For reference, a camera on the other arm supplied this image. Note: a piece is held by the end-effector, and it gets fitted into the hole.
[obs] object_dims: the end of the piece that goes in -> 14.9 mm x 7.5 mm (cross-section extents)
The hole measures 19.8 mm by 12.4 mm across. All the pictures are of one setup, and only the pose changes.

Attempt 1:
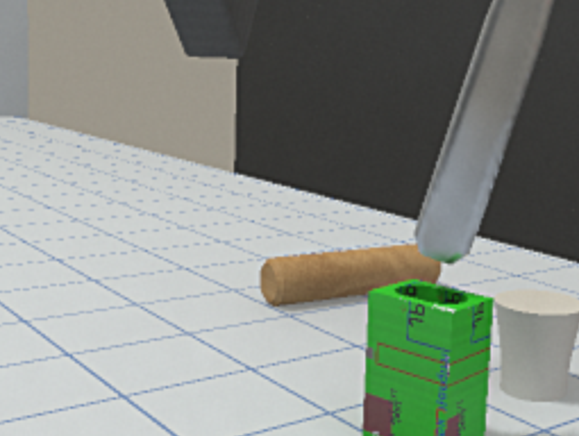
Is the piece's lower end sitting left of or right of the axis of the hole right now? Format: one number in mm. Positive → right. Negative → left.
1
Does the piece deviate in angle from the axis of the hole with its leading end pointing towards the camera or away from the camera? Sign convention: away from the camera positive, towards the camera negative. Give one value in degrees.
0
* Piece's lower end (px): (436, 258)
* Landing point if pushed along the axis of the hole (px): (434, 291)
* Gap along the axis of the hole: 8 mm

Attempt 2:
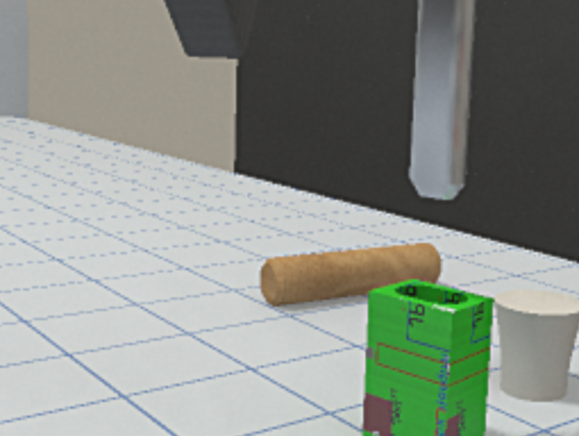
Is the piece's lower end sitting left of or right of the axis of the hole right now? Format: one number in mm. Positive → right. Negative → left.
0
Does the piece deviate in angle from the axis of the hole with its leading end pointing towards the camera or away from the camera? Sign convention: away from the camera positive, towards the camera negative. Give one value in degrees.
0
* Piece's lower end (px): (436, 196)
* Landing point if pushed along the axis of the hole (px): (431, 294)
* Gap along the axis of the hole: 25 mm

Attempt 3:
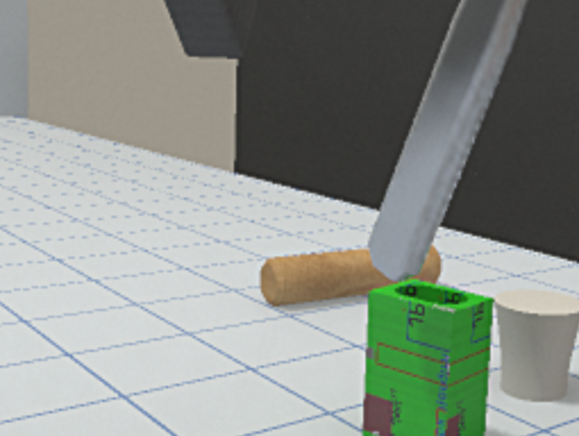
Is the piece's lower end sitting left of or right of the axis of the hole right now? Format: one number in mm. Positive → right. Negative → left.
-11
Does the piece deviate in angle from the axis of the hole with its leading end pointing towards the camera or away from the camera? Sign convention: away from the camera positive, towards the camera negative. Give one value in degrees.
13
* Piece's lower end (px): (388, 271)
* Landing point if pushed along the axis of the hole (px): (386, 309)
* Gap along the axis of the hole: 9 mm

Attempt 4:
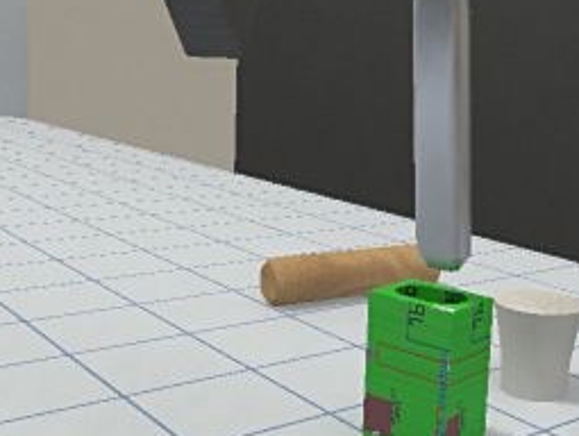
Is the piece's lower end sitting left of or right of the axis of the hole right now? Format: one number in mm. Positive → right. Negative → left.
3
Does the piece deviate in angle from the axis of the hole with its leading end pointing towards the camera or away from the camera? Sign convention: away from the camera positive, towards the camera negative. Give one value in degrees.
5
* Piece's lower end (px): (443, 267)
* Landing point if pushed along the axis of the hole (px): (441, 296)
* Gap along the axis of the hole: 8 mm
